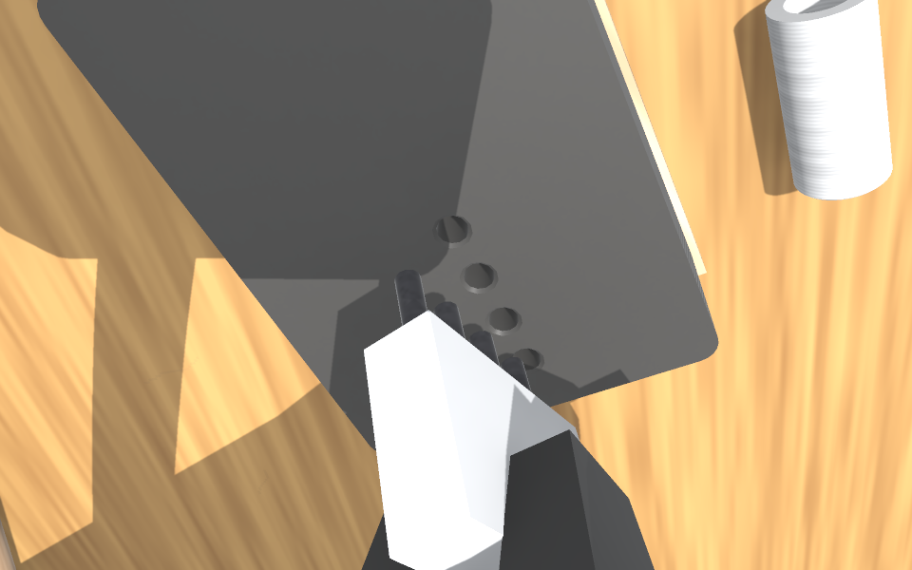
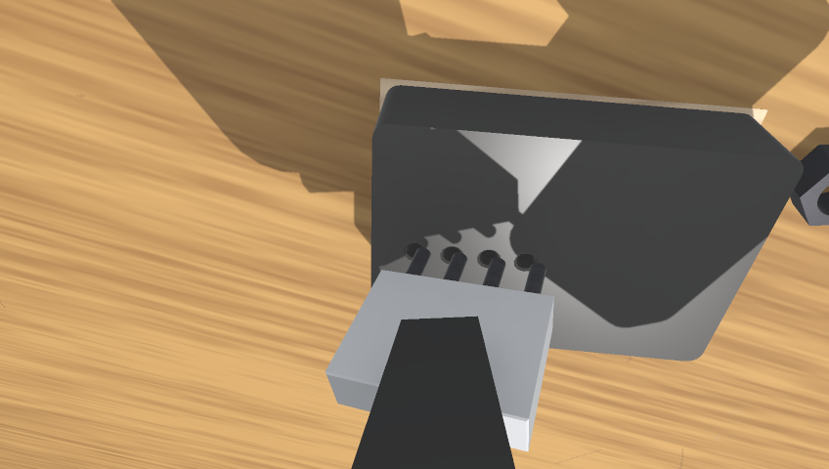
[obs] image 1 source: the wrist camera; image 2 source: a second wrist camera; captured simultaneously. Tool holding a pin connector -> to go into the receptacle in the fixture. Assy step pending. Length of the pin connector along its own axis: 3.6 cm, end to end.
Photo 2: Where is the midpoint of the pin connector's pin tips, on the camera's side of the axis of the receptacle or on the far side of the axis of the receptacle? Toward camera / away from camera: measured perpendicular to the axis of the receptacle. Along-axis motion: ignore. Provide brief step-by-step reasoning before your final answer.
Photo 2: leading end at [478, 260], receptacle at [470, 257]
Photo 1: leading end at [463, 324], receptacle at [491, 300]
Let g be the gap along the axis, d the offset away from photo 2's camera, and s the offset to the right in photo 2
s ≈ 1.8 mm
In photo 2 it looks 0.7 mm out along the axis: 0.62 g + 0.79 d - 0.01 s = 0.7
In photo 1 it looks 3.3 mm out along the axis: 0.61 g - 0.44 d - 0.67 s = 3.3
Solving: g = 5.1 mm, d = -3.1 mm
Final answer: camera's side

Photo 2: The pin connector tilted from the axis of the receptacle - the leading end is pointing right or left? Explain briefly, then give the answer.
Leading end at [478, 260]
10 mm back along its center line: [466, 295]
If it were straight, that would be at [479, 293]
The difference has a component of 13.9 px left
At about 5.28 px/mm, that's 13.9 / 5.28 = 2.6 mm
Its back end leans asin(2.6 / 10) = 15° that way, so its leading end points right
Final answer: right

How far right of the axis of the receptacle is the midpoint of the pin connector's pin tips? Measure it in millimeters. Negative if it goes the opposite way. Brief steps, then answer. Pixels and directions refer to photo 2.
Leading end at [478, 260], receptacle at [470, 257]
Gap along the axis ≈ 5.1 mm
Pushed straight in, it lands at [478, 245]
Its miss has a component of 8.4 px right
Scale that way ≈ 4.69 px/mm
Offset = 8.4 / 4.69 = 1.8 mm
Final answer: 1.8

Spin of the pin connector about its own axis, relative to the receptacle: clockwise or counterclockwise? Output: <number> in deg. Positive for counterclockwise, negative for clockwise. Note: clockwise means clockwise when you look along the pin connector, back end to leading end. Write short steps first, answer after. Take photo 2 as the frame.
Across its leading end, its midline runs from [417, 252] to [545, 269]
Matched to the receptacle, that would run from [417, 244] to [544, 277]
So it's rolled about 10° counterclockwise
Final answer: 10

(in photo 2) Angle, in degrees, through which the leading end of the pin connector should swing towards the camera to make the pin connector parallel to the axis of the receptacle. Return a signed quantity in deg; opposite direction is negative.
-5
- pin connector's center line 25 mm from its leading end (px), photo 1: [503, 494]
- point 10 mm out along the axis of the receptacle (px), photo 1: [490, 348]
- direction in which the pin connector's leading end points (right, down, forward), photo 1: [-0.17, -0.72, 0.67]
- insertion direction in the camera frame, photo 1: [0.05, -0.60, 0.80]
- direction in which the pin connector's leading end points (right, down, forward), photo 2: [0.33, -0.63, 0.70]
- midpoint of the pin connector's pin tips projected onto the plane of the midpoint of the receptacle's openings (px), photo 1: [465, 300]

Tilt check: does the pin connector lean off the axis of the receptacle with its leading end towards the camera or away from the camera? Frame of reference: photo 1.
towards

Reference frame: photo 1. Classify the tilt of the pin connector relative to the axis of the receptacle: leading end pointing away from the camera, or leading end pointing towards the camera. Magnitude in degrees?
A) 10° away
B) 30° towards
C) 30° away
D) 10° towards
D
